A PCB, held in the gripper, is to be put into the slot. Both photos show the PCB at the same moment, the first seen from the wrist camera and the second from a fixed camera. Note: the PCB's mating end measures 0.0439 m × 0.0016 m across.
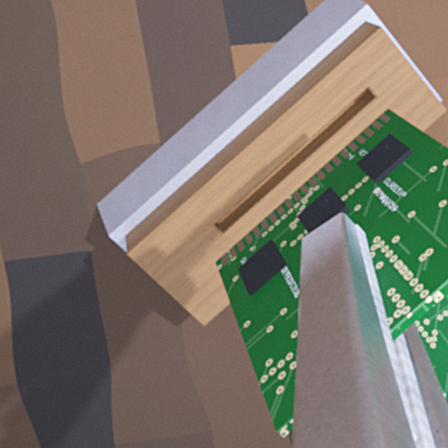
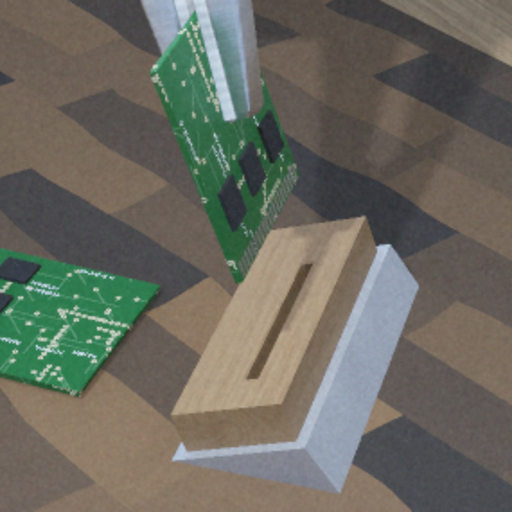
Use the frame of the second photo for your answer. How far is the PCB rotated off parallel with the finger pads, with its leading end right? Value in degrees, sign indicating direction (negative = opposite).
0
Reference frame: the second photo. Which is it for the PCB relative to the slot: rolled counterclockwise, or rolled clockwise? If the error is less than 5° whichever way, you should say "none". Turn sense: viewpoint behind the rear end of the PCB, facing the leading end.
none
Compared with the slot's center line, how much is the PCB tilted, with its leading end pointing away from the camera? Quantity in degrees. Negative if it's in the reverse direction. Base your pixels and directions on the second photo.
0
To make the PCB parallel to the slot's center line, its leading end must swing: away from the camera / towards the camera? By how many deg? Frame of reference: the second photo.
0°
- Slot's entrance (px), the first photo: [295, 161]
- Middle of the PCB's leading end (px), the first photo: [303, 187]
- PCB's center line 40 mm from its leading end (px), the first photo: [383, 291]
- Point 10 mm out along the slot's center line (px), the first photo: [308, 177]
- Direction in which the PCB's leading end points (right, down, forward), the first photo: [-0.20, -0.26, 0.94]
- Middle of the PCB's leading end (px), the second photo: [269, 227]
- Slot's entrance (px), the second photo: [280, 317]
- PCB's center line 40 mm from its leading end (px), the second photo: [203, 58]
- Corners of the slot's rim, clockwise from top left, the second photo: [300, 263], [312, 261], [257, 377], [244, 378]
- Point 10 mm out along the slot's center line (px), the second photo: [265, 280]
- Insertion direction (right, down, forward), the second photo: [0.30, 0.78, 0.55]
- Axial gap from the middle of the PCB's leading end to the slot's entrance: 21.6 mm
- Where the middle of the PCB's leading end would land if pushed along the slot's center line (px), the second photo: [300, 310]
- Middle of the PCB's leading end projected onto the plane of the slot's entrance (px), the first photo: [276, 153]
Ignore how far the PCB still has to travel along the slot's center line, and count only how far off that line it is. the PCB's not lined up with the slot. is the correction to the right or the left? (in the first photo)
to the right
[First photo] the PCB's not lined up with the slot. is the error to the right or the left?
to the left
